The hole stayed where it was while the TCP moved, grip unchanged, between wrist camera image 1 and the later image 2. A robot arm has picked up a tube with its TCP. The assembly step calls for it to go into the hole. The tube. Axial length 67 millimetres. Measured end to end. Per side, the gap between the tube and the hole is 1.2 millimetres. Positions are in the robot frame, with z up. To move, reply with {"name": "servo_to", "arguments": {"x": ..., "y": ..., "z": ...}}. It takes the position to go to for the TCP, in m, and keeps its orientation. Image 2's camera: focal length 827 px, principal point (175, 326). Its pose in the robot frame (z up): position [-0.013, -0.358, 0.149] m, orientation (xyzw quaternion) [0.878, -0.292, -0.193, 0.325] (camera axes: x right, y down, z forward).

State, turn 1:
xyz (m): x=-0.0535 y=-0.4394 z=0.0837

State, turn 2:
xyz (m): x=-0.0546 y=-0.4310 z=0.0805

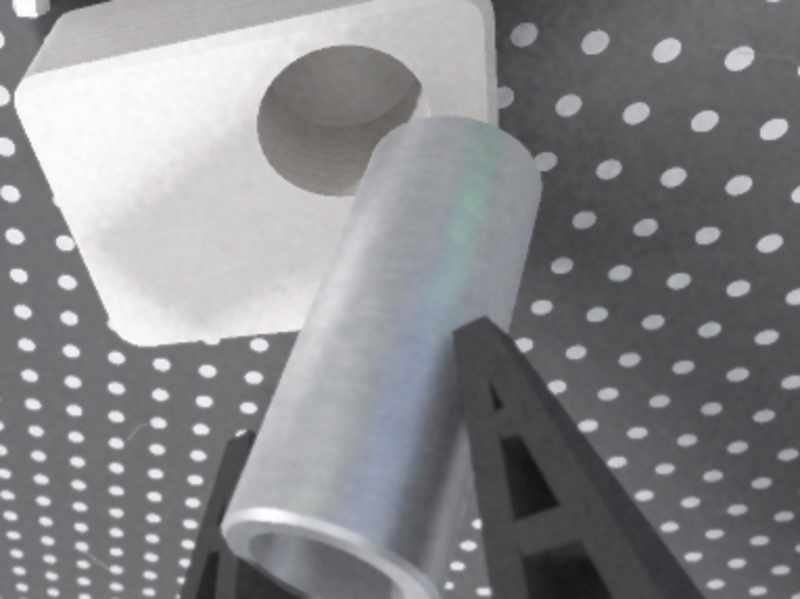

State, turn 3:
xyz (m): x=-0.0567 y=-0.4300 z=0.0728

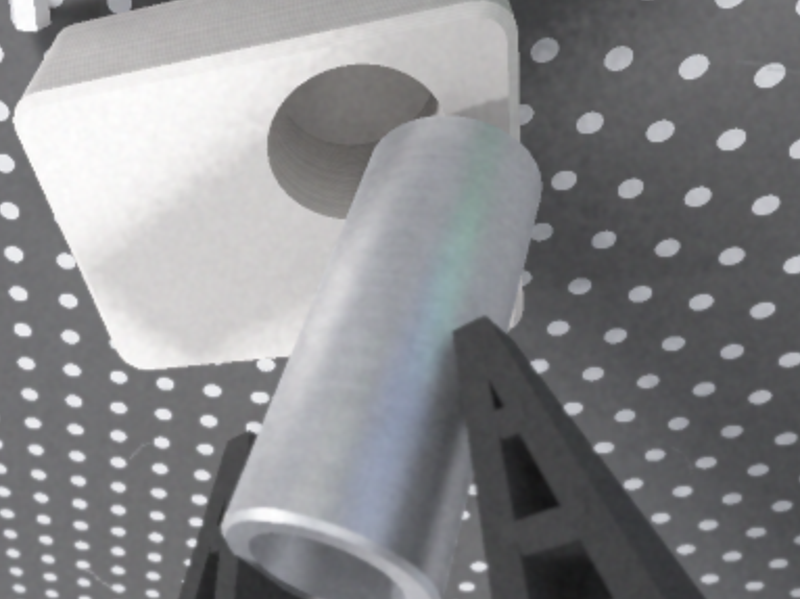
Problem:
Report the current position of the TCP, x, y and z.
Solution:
x=-0.0567 y=-0.4300 z=0.0728
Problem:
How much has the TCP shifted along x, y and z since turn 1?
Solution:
x=-0.0032 y=0.0094 z=-0.0109
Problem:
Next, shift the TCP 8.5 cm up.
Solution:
{"name": "servo_to", "arguments": {"x": -0.0567, "y": -0.4300, "z": 0.1578}}
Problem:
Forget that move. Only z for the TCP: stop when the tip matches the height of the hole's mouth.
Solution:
{"name": "servo_to", "arguments": {"x": -0.0567, "y": -0.4300, "z": 0.0674}}
